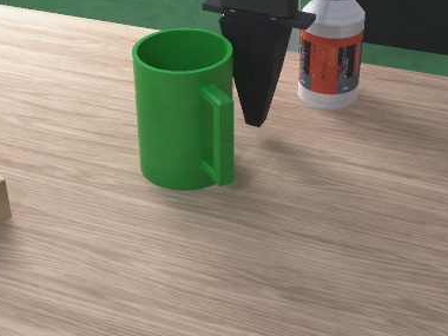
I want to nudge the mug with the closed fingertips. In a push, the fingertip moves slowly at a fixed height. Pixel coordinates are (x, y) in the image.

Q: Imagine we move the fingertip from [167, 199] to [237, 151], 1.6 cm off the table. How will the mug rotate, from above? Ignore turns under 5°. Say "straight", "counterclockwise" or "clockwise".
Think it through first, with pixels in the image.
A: In the image, it goes mostly right.
The center of mass is at [188, 119]. Projected to the push's height, it's at [189, 150].
The push's line passes below the center of mass.
Pushing right, below the center of mass, turns it counterclockwise.
Answer: counterclockwise
